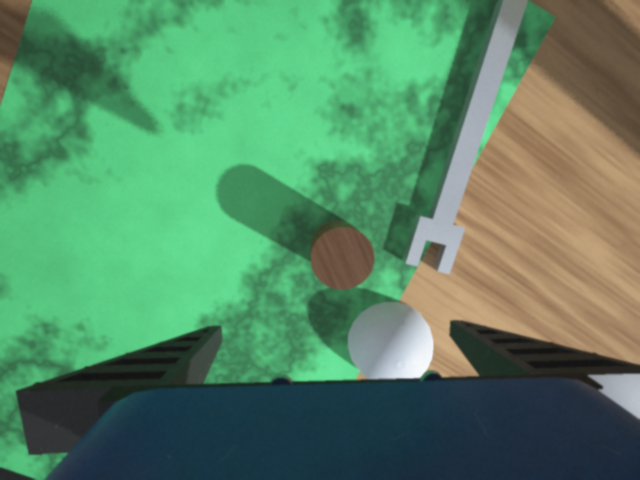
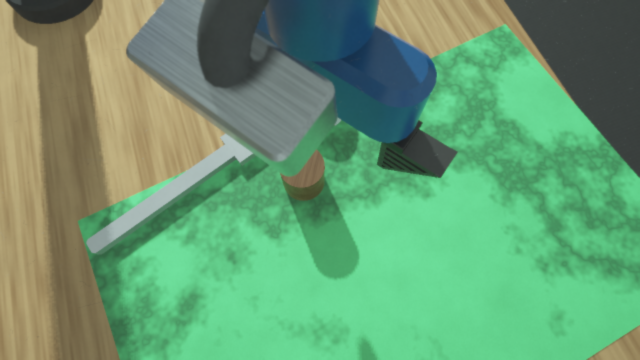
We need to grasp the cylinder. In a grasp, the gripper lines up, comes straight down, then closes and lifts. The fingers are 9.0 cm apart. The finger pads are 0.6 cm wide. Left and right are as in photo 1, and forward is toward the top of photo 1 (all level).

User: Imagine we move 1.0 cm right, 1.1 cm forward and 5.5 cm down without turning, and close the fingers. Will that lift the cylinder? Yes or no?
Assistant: Yes

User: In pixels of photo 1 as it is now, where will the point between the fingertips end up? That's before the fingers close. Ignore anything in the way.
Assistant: (346, 266)

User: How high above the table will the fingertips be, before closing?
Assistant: 3.0 cm
